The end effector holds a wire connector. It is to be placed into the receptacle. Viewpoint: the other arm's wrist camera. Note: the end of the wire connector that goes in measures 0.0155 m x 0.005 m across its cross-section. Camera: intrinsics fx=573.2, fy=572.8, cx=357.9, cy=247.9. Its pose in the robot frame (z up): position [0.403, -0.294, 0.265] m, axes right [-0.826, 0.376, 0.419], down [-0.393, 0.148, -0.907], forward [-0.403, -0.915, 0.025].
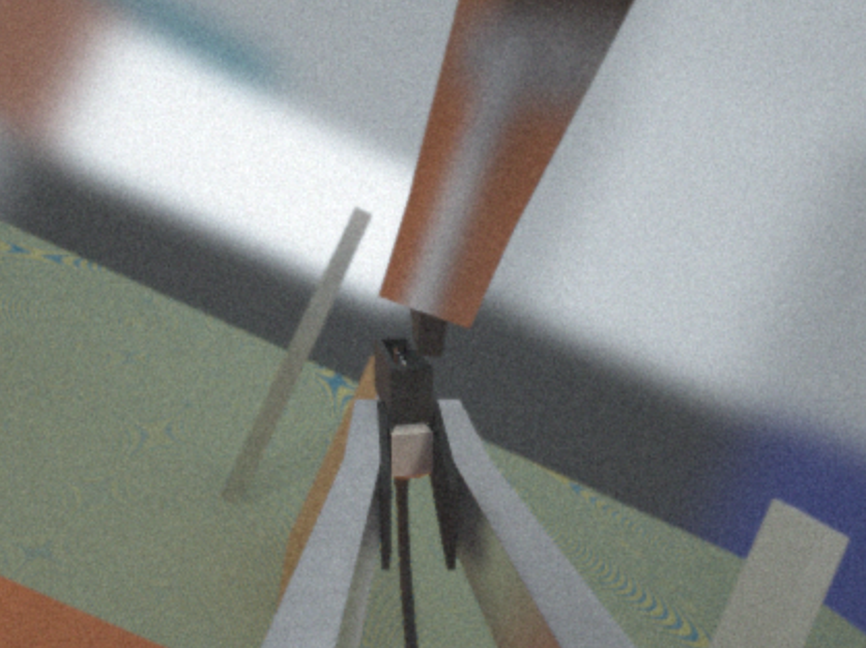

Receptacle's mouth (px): (401, 350)
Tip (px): (425, 331)
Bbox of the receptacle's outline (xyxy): [380, 337, 424, 365]
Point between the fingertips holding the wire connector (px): (435, 270)
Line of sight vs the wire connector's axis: 53 deg
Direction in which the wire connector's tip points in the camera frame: [-0.06, 0.87, 0.48]
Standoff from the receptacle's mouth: 5 mm
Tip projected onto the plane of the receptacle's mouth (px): (424, 357)
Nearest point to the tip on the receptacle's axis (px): (401, 325)

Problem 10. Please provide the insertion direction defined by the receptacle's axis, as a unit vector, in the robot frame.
[-0.47, 0.00, -0.88]

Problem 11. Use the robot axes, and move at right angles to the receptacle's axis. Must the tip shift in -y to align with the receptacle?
Yes

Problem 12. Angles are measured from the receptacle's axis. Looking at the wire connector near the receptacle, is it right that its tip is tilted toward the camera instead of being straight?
No

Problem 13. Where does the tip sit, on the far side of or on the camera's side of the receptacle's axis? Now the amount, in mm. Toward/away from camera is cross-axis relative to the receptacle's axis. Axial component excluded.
Camera's side, 4 mm

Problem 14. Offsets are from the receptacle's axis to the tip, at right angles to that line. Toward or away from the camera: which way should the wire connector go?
Away from the camera

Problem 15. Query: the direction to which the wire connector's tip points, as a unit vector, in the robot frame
[-0.49, -0.34, -0.80]

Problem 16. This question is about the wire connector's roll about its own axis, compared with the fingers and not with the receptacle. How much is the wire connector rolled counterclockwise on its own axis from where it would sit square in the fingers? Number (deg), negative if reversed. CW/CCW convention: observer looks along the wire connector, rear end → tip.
+14

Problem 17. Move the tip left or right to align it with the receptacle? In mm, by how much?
Left, 5 mm

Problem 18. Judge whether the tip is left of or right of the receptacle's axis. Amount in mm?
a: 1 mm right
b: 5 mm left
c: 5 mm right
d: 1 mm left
c

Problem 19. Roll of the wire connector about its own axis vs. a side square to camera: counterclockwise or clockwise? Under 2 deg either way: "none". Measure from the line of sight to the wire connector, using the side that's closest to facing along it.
Counterclockwise

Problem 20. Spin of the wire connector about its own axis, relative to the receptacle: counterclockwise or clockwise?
Clockwise

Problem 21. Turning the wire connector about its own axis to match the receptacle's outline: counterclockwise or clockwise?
Counterclockwise

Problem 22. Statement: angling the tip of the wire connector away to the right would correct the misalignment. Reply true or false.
true

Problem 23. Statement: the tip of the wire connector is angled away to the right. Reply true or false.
false
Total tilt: 20 deg
